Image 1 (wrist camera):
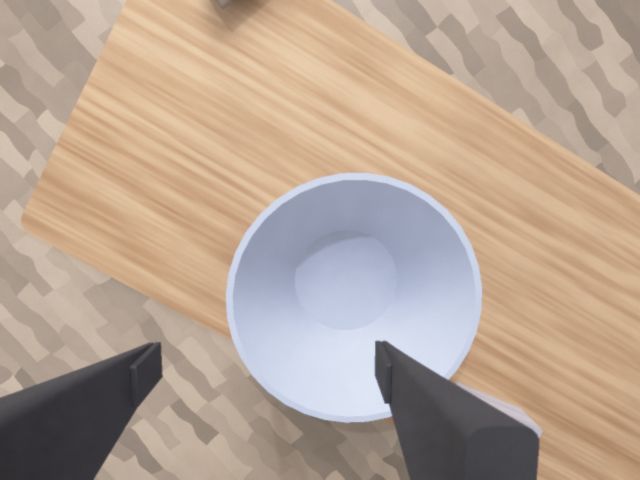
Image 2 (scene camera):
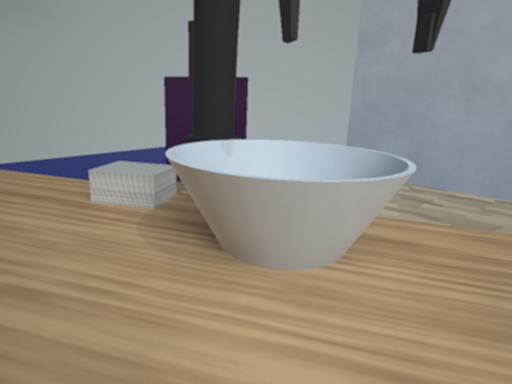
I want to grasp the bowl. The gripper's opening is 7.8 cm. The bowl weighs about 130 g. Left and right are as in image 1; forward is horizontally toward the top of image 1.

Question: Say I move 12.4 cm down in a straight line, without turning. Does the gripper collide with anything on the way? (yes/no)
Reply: yes
